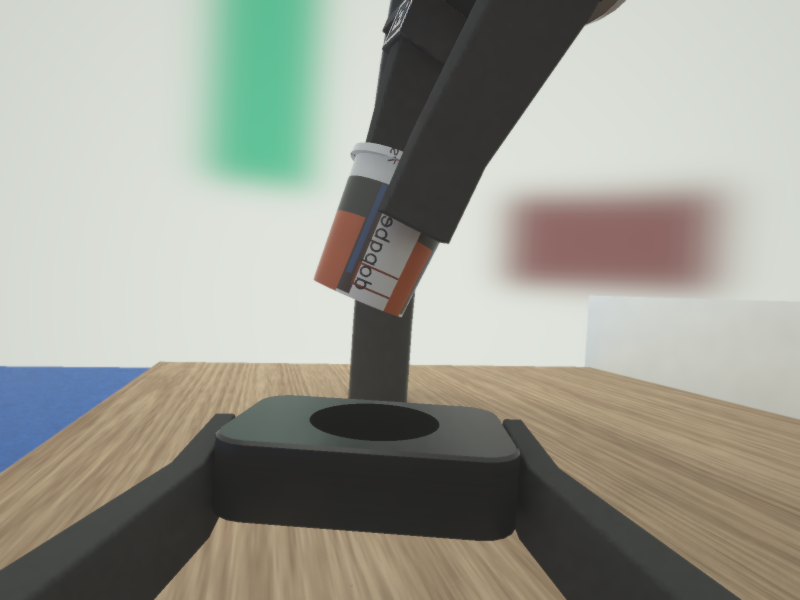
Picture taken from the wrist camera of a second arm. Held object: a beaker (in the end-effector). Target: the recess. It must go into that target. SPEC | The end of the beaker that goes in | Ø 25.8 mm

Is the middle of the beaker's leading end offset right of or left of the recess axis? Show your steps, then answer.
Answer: Leading end at [357, 298], recess at [375, 419]
Gap along the axis ≈ 28.7 mm
Pushed straight in, it lands at [351, 403]
Its miss has a component of 23.8 px left
Scale that way ≈ 3.91 px/mm
Offset = 23.8 / 3.91 = 6.1 mm
Answer: Left
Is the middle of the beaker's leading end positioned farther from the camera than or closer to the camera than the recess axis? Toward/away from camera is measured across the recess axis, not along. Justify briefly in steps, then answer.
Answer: Leading end at [357, 298], recess at [375, 419]
Gap along the axis ≈ 28.7 mm
Pushed straight in, it lands at [351, 403]
Its miss has a component of 15.3 px farther from the camera
Scale that way ≈ 1.04 px/mm
Offset = 15.3 / 1.04 = 14.7 mm
Answer: Farther
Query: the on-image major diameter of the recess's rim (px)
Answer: 130 px
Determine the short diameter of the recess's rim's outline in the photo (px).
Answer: 37 px
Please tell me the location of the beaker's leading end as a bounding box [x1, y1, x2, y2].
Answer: [313, 279, 401, 317]
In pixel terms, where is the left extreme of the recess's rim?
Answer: [310, 417]
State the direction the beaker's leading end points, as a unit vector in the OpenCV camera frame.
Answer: [-0.40, 0.92, 0.01]
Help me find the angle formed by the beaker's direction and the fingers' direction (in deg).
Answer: 0°
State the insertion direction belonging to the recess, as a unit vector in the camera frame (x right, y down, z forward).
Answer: [-0.06, 1.00, 0.02]
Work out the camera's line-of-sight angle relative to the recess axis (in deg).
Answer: 74°
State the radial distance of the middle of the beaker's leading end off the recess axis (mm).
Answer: 16.0 mm
